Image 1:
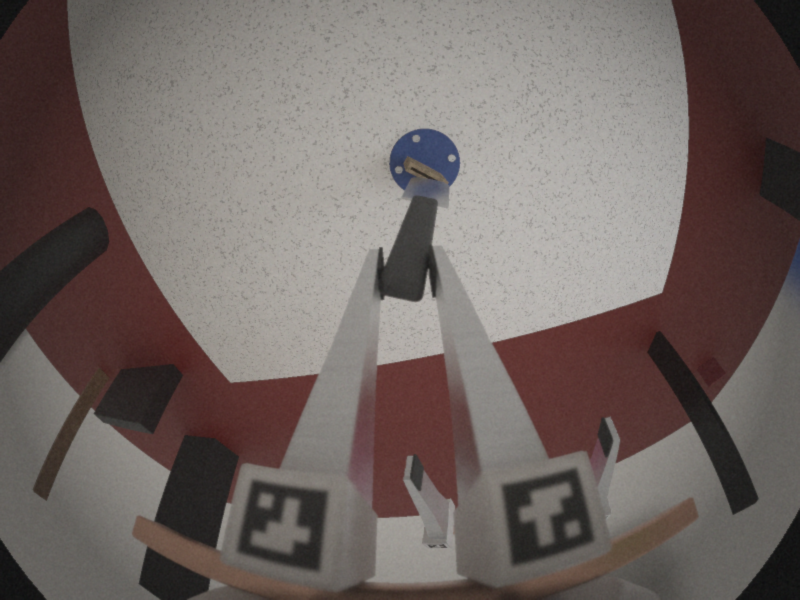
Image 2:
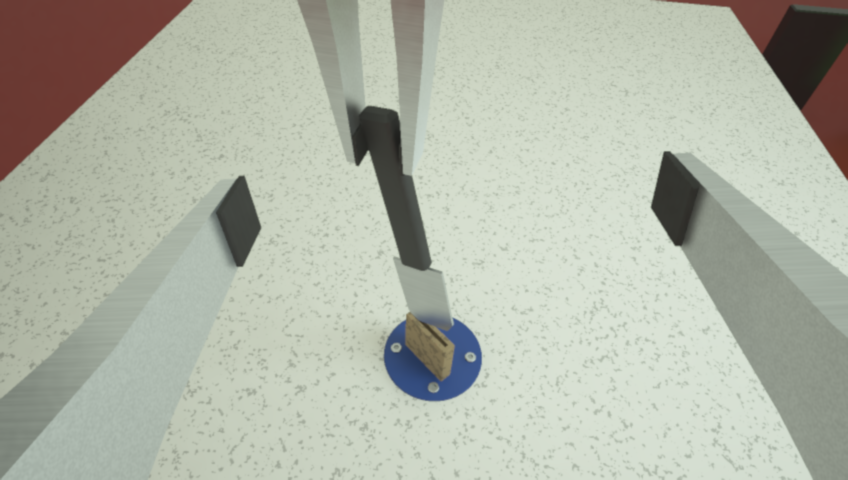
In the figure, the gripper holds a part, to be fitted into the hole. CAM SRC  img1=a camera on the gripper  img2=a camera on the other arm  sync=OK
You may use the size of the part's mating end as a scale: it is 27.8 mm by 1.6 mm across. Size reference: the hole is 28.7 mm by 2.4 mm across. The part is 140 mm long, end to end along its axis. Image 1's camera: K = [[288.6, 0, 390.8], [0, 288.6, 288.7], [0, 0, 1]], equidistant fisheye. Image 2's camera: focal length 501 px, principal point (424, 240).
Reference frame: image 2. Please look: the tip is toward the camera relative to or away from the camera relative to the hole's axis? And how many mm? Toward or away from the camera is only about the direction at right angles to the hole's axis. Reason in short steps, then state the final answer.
Image 2: tip at (432, 325), hole at (429, 329)
Image 1: tip at (431, 179), hole at (427, 176)
Let g be the gap along the axis, d the offset away from image 2's camera, and s the offset to the right in image 2
s ≈ 1.5 mm
In image 2 it looks 2.6 mm out along the axis: 0.53 g + 0.84 d = 2.6
In image 1 it looks 3.5 mm out along the axis: 0.24 g - 0.94 d + 0.26 s = 3.5
Solving: g = 7.2 mm, d = -1.5 mm
=> 1.5 mm toward

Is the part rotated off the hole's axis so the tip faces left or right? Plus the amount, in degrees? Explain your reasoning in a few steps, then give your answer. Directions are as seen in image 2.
Tip at (432, 325)
50 mm back along its center line: (418, 267)
If it were straight, that would be at (438, 269)
The difference has a component of 20.3 px left
At about 2.03 px/mm, that's 20.3 / 2.03 = 10.0 mm
Its rear end leans asin(10.0 / 50) = 12° that way, so its tip points right
=> 12° right

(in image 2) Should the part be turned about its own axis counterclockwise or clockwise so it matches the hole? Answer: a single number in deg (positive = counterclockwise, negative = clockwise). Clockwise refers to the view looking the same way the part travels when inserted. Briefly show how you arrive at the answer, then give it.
Across its tip, its midline runs from (418, 319) to (447, 330)
Matched to the hole, that would run from (422, 315) to (444, 334)
So it's rolled about 20° counterclockwise
=> -20

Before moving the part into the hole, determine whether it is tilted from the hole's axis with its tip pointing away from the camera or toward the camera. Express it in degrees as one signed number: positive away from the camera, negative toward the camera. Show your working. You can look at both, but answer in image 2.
Tip at (432, 325)
50 mm back along its center line: (418, 267)
If it were straight, that would be at (438, 269)
The difference has a component of 1.0 px away from the camera
At about 1.58 px/mm, that's 1.0 / 1.58 = 0.6 mm
Its rear end leans asin(0.6 / 50) = 1° that way, so its tip points toward the camera
=> -1

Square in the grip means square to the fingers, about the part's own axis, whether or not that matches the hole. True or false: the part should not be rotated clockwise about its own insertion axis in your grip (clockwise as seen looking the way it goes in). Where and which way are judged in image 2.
True
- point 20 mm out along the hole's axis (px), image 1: (430, 182)
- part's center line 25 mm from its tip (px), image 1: (428, 189)
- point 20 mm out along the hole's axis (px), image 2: (431, 309)
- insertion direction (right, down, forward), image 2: [-0.04, 0.67, 0.74]
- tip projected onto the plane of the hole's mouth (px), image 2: (432, 331)
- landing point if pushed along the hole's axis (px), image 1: (429, 177)
